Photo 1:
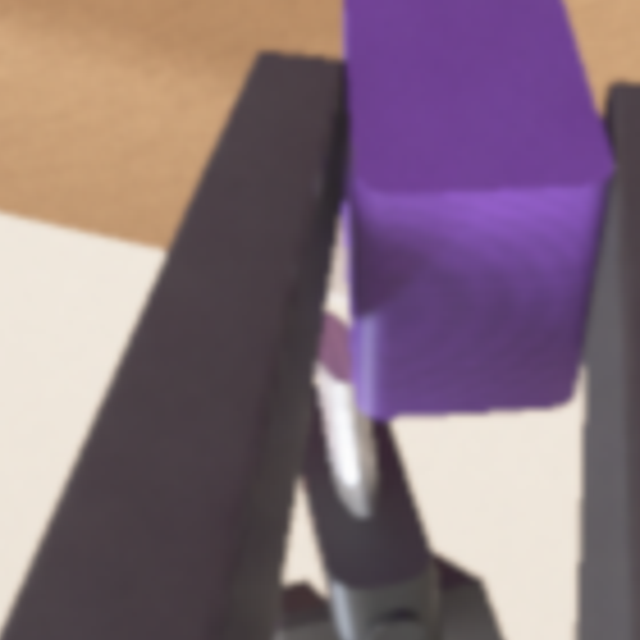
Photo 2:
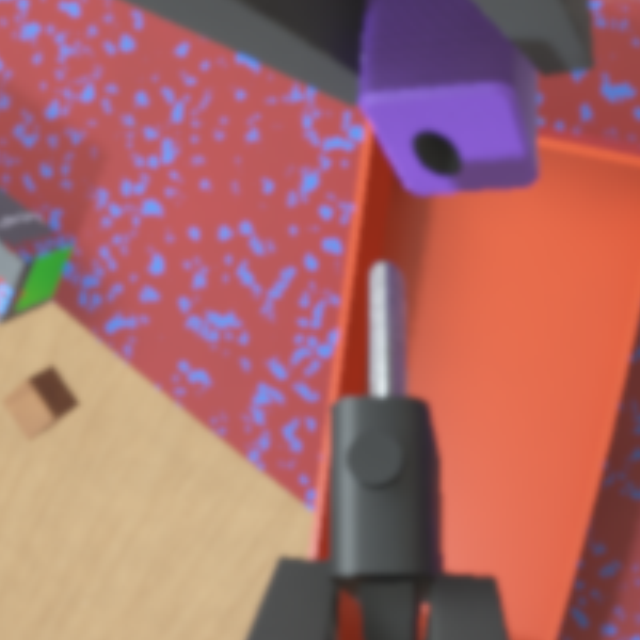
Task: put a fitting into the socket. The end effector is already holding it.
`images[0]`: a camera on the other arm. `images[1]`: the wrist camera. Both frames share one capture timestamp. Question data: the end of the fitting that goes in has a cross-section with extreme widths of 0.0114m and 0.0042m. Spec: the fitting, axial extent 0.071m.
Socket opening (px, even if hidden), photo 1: (422, 296)
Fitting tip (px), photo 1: (336, 346)
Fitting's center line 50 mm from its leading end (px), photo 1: (380, 628)
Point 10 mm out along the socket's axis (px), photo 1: (418, 368)
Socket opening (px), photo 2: (437, 154)
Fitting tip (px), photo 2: (388, 281)
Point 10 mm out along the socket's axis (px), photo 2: (434, 229)
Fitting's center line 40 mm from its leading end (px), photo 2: (392, 602)
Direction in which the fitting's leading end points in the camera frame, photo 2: [0.00, -0.91, 0.41]
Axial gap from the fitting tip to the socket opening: 14.0 mm
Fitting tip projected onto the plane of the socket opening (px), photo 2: (393, 180)
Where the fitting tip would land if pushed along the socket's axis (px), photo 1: (335, 246)
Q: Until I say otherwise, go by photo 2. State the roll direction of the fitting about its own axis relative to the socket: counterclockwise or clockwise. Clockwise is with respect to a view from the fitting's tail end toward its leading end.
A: Clockwise
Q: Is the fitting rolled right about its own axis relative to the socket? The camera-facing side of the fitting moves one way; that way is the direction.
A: Yes
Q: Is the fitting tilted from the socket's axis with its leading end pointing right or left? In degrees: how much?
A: Left, 4°
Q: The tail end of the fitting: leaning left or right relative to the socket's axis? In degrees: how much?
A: Right, 4°
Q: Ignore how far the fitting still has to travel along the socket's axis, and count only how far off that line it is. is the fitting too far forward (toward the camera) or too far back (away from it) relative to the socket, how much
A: too far back, 8.1 mm
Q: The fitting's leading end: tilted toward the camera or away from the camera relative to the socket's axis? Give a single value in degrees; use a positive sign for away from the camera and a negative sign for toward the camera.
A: 6
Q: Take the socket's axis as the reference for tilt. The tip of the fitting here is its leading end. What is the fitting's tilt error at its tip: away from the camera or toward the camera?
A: The tip is off by 6° away from the camera.
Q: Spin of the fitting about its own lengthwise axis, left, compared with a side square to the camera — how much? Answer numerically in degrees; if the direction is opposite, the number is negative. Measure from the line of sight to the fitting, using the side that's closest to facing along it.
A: 6
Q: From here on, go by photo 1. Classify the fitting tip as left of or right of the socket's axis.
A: Left
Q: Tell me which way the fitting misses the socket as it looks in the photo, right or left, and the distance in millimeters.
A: Left, 7.7 millimeters
